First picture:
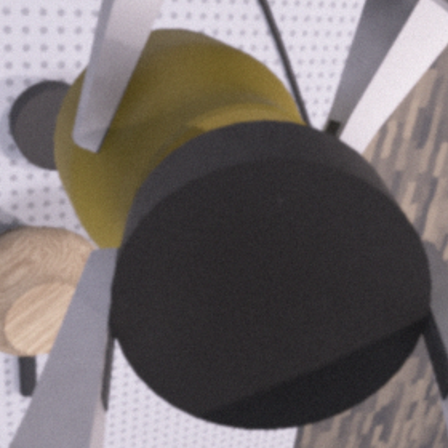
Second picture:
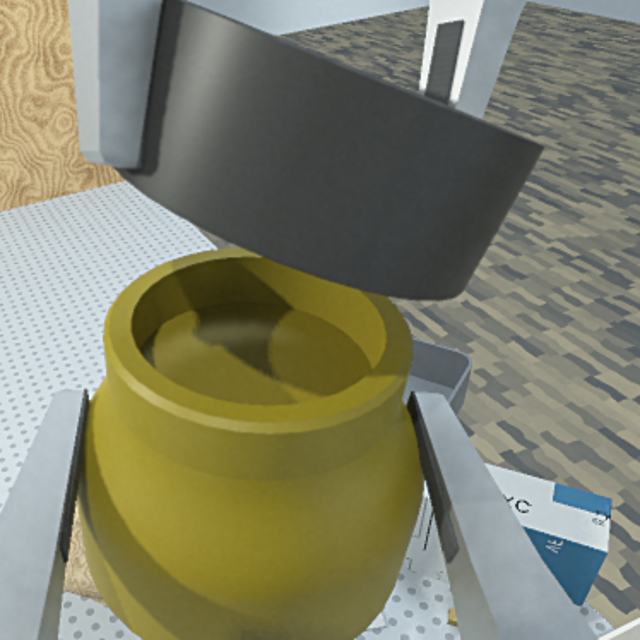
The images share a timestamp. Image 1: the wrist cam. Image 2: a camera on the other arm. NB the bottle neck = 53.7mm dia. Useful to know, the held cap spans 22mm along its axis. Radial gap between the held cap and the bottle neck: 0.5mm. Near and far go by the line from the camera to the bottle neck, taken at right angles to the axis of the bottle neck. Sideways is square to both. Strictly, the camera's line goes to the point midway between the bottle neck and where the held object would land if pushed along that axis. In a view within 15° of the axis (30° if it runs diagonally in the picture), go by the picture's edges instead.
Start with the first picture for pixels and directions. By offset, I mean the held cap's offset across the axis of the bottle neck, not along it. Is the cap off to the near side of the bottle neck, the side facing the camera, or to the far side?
near
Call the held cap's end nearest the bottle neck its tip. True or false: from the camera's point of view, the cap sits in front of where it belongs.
True
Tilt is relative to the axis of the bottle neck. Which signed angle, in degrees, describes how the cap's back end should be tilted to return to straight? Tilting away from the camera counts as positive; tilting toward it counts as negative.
+14°
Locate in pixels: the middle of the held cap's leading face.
[261, 251]
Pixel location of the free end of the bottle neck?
[238, 212]
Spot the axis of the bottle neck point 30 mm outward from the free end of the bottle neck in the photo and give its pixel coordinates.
[298, 271]
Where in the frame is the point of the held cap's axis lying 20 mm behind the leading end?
[270, 303]
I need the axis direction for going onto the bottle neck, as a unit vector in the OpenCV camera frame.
[-0.39, -0.40, 0.83]
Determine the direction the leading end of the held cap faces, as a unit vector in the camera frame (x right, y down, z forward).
[-0.03, -0.42, 0.90]
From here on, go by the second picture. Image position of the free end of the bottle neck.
[257, 320]
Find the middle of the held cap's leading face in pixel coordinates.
[286, 209]
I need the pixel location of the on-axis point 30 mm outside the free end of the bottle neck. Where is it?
[271, 151]
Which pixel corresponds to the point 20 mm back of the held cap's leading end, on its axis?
[339, 78]
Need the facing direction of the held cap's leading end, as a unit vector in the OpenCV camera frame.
[-0.33, 0.83, 0.45]
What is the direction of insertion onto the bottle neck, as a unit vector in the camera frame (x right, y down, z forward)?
[-0.02, 0.77, 0.63]
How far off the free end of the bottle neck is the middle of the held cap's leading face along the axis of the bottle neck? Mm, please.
20 mm
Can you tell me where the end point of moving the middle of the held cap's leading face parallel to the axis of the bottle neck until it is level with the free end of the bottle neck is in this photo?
[275, 315]
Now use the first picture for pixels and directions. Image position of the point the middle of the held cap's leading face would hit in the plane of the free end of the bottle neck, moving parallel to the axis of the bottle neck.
[224, 213]
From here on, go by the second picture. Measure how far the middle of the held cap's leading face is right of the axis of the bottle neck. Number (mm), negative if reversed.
3
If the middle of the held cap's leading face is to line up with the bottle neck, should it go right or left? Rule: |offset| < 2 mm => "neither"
Left
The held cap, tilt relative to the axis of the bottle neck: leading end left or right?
Left
